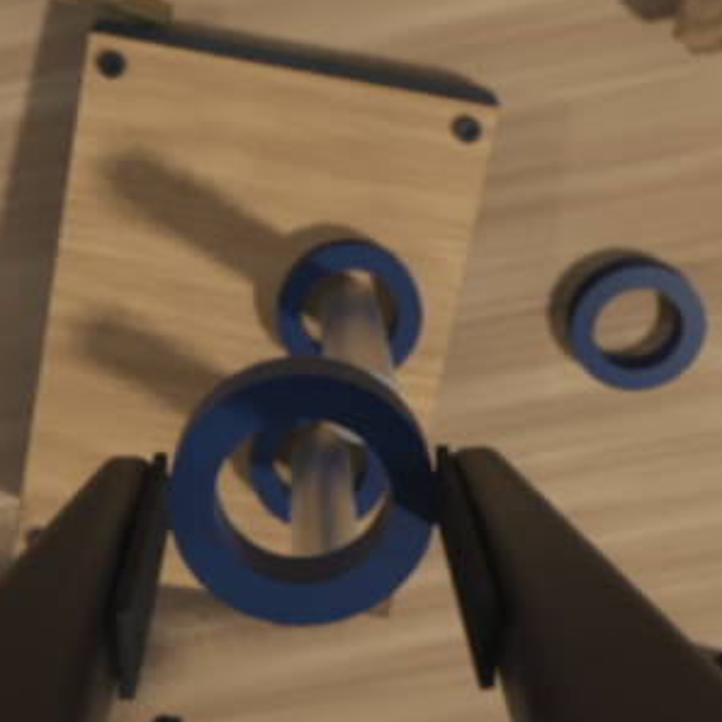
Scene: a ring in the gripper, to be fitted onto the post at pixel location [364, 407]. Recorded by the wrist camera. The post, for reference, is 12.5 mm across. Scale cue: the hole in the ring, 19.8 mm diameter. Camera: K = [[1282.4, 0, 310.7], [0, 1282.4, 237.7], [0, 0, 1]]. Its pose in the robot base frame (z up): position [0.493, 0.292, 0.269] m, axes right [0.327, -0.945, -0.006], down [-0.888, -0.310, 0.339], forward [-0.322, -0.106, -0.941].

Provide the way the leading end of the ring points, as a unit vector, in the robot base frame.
[-0.12, -0.02, -0.99]
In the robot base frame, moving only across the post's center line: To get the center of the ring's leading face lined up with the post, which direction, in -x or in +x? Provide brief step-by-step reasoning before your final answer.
Move right ≈ 9.5 mm, along [0.42, -0.91, -0.03]
Move away from the camera ≈ 15.0 mm, along [-0.90, -0.42, 0.12]
x: 9.5 × 0.42 + 15.0 × -0.9 = -9.5 mm
=> -x
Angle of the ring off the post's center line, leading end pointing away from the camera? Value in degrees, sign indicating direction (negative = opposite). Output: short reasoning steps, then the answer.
Leading end at (302, 478)
10 mm back along its center line: (302, 515)
If it were straight, that would be at (302, 515)
The difference has a component of 0.0 px away from the camera
At about 8.54 px/mm, that's 0.0 / 8.54 = 0.0 mm
Its back end leans asin(0.0 / 10) = 0° that way
=> 0
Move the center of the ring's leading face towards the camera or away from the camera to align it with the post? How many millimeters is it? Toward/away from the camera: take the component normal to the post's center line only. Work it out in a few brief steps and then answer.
Leading end at (302, 478), post at (364, 407)
Gap along the axis ≈ 60.9 mm
Pushed straight on, it lands at (298, 326)
Its miss has a component of 86.9 px towards the camera
Scale that way ≈ 5.81 px/mm
Offset = 86.9 / 5.81 = 15.0 mm
=> Away, 15.0 mm
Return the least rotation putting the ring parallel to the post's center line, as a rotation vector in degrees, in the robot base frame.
[0, 0, 0]
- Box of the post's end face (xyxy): [326, 371, 402, 443]
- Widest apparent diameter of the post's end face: 76 px
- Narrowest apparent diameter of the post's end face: 71 px
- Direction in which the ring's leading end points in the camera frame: [-0.02, -0.22, 0.98]
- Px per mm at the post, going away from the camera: 5.7
